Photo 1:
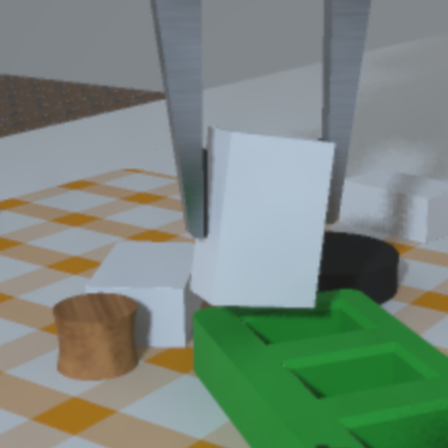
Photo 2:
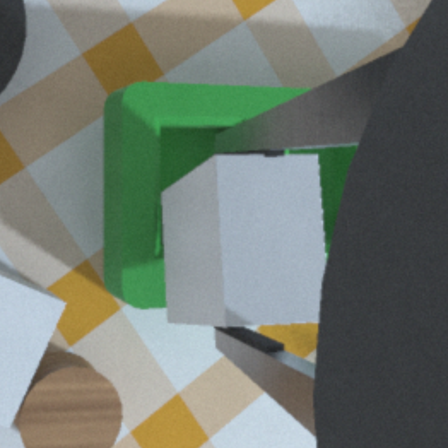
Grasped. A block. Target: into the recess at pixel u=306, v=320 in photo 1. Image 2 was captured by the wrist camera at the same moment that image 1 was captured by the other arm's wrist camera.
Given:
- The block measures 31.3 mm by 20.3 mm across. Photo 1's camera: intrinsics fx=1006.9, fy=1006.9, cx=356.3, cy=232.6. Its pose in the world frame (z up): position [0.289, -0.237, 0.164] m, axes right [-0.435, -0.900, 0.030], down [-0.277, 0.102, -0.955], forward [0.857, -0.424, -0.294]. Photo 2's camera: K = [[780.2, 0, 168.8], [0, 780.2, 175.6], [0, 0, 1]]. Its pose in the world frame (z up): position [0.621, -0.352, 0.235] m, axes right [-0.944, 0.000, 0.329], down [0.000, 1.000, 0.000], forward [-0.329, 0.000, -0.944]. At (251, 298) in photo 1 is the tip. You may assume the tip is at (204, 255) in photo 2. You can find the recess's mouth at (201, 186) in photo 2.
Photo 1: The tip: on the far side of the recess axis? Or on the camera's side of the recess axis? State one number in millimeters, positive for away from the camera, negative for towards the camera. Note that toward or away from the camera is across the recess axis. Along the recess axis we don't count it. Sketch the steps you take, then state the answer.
Photo 1: tip at (251, 298), recess at (306, 320)
Photo 2: tip at (204, 255), recess at (201, 186)
Let g be the gap along the axis, d the offset away from photo 1's camera, and s the offset to the right in photo 1
s ≈ -16.4 mm
In photo 1 it looks 6.3 mm out along the axis: 0.93 g + 0.38 d + 0.01 s = 6.3
In photo 2 it looks 1.5 mm out along the axis: 0.37 g - 0.88 d + 0.31 s = 1.5
Solving: g = 8.5 mm, d = -3.9 mm
Answer: -3.9
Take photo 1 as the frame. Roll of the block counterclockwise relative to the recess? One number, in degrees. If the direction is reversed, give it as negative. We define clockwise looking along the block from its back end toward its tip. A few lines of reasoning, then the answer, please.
Across its tip, its midline runs from (200, 297) to (300, 300)
Matched to the recess, that would run from (200, 297) to (300, 300)
So it's rolled about 0°
Answer: 0
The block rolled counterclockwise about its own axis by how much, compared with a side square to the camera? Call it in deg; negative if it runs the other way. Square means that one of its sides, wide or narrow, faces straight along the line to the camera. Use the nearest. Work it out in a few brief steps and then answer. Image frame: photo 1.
Across its tip, its midline runs from (200, 297) to (300, 300)
Square to the camera, that would run from (198, 292) to (304, 304)
So it's rolled about 22° counterclockwise
Answer: 22
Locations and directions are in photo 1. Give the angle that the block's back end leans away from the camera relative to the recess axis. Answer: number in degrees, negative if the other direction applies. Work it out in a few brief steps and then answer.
If it were straight, the block would be seen about 69° from end-on
It's seen about 79° from end-on
Its back end leans 79 - 69 = 10° away from the camera, so its tip points towards the camera
Answer: 10
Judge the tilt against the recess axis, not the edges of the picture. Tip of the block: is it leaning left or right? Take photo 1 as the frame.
Left.
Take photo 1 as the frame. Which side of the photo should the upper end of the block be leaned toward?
The left.
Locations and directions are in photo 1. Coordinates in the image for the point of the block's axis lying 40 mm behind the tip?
(267, 163)
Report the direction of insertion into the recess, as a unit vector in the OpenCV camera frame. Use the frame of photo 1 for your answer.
[-0.03, 0.96, 0.29]
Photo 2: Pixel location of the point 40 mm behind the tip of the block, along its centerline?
(258, 241)
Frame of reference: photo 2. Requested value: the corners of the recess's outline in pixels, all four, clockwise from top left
(162, 123), (238, 125), (238, 248), (162, 250)
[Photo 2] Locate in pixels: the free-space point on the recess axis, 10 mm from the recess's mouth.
(216, 187)
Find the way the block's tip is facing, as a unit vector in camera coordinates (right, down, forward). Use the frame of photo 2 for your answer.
[-0.22, 0.17, 0.96]
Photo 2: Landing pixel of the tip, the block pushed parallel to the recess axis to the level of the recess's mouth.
(192, 252)
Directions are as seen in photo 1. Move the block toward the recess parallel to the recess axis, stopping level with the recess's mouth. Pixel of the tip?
(251, 325)
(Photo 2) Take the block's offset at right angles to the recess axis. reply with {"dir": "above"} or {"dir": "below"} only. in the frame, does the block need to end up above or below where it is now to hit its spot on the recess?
{"dir": "above"}
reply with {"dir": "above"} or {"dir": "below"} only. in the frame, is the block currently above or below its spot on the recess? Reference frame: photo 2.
{"dir": "below"}
